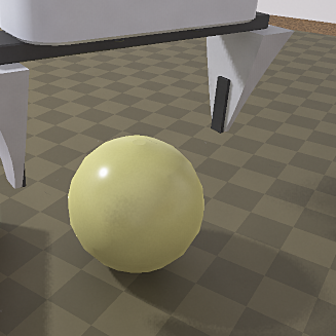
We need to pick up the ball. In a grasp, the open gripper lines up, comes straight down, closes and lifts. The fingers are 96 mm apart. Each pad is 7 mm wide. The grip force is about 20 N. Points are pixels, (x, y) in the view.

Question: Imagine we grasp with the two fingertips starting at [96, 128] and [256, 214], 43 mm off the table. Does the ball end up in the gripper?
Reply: No
